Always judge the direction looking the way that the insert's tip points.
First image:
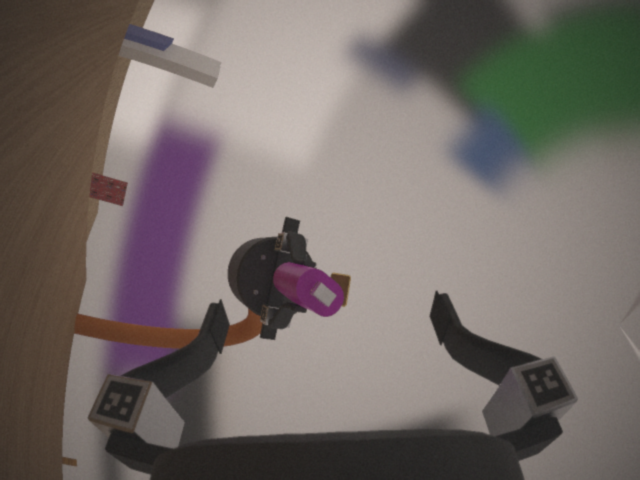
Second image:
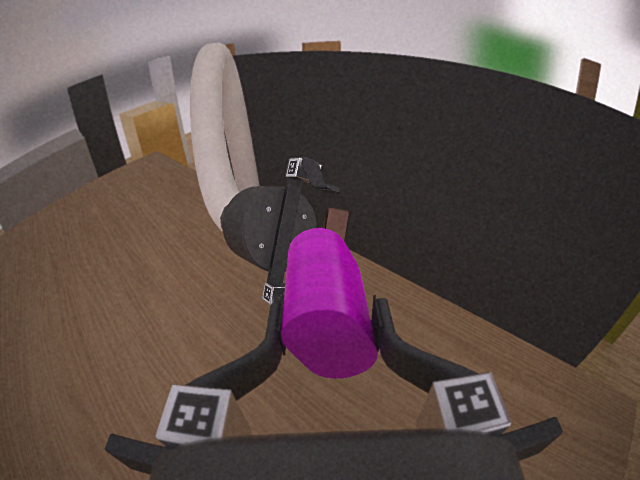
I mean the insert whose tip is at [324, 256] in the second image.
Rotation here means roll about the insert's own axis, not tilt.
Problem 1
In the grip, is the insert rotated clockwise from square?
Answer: no
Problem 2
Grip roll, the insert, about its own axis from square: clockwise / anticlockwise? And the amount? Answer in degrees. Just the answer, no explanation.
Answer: anticlockwise, 26 deg
